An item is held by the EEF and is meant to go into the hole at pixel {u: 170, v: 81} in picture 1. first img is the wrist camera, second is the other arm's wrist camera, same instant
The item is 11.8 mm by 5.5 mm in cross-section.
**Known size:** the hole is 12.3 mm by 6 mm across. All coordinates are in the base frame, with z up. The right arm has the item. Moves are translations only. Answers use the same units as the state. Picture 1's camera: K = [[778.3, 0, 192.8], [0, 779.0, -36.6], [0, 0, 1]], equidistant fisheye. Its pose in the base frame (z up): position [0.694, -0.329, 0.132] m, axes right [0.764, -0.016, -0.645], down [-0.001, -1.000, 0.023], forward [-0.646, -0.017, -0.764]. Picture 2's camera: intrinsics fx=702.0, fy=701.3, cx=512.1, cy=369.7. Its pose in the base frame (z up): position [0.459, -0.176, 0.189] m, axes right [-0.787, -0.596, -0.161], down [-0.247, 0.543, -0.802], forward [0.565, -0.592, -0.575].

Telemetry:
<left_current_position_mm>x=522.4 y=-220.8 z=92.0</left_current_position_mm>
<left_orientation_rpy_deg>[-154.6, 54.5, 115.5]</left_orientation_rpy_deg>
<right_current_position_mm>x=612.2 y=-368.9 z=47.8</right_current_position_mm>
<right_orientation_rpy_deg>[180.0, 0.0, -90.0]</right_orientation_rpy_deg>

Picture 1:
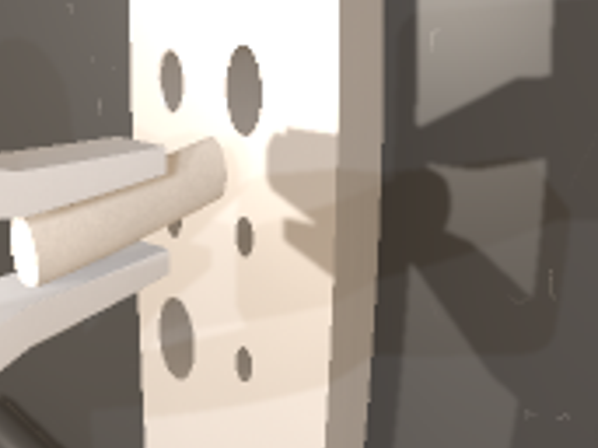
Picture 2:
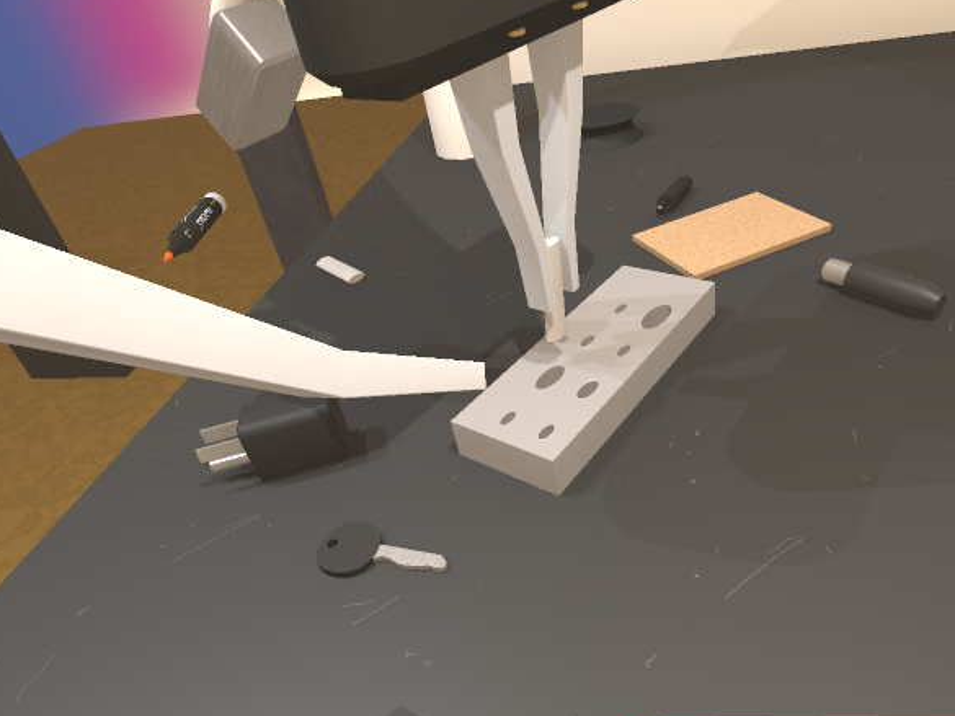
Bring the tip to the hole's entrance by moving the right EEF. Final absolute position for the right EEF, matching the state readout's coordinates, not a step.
x=591.3 y=-357.4 z=35.7
